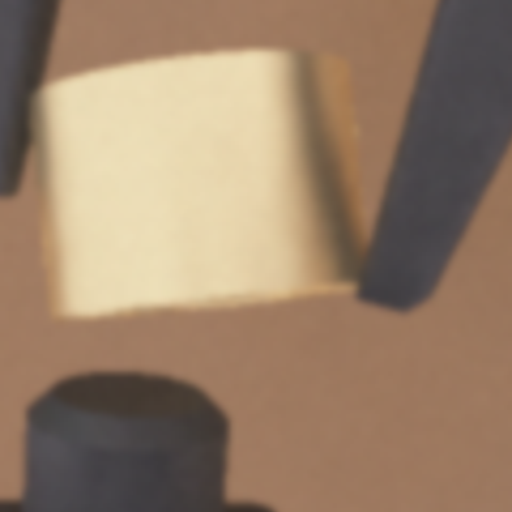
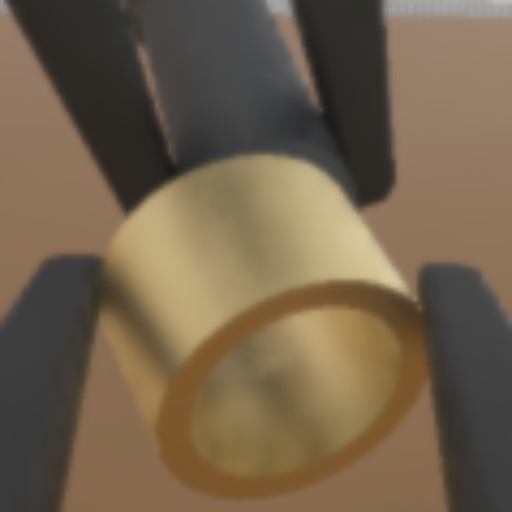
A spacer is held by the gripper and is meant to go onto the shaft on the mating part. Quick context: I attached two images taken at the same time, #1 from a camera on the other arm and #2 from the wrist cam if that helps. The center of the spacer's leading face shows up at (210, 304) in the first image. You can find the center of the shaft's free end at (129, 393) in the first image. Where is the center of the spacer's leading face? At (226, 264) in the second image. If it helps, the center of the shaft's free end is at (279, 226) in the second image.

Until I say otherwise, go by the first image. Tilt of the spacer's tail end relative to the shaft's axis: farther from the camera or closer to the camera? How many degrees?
14.9 deg farther
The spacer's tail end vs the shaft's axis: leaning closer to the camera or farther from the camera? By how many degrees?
14.9 deg farther
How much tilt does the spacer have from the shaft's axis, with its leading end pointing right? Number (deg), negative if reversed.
9.7
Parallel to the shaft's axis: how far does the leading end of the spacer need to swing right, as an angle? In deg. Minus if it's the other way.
-9.7
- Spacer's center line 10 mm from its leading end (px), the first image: (197, 179)
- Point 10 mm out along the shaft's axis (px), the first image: (136, 275)
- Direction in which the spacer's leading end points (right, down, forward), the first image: [0.11, 0.99, 0.02]
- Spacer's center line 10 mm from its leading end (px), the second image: (265, 335)
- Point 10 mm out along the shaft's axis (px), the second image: (297, 275)
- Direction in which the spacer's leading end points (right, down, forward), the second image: [-0.36, -0.58, 0.73]
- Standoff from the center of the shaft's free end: 8.5 mm
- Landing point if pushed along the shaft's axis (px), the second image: (214, 222)
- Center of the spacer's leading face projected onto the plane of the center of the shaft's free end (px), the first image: (203, 406)
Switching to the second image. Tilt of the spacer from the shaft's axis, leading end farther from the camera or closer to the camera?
Closer
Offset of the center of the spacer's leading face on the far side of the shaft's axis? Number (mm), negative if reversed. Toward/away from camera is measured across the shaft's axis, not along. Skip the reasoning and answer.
-2.7
